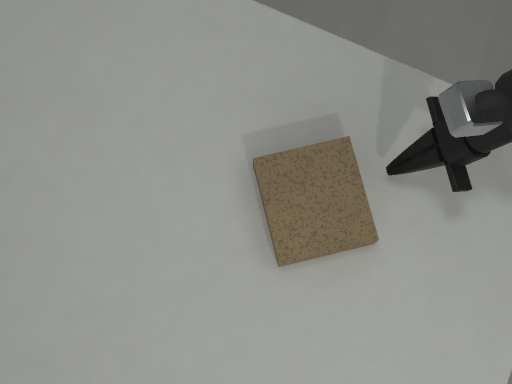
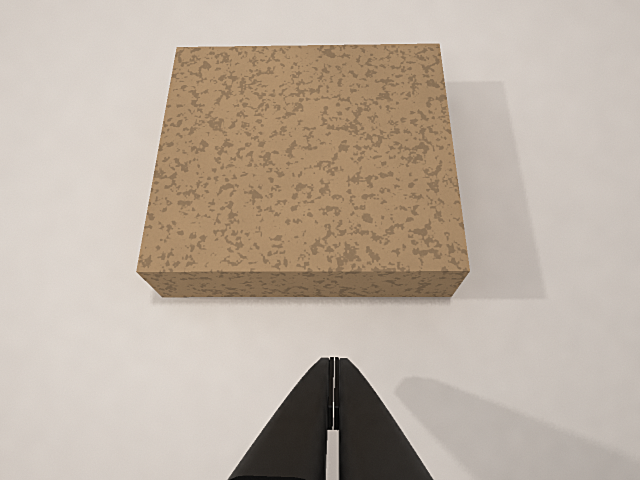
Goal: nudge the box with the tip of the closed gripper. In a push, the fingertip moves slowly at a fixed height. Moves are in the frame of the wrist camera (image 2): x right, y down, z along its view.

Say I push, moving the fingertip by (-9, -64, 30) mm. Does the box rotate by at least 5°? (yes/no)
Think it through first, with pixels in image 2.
The push goes from (334, 366) to (306, 163).
In image 2, it goes mostly up.
The center of mass is at (306, 165). Projected to the push's height, it's at (305, 153).
The push's line passes through the center of mass.
Pushing up, through the center of mass, slides it with almost no turn.
Answer: no
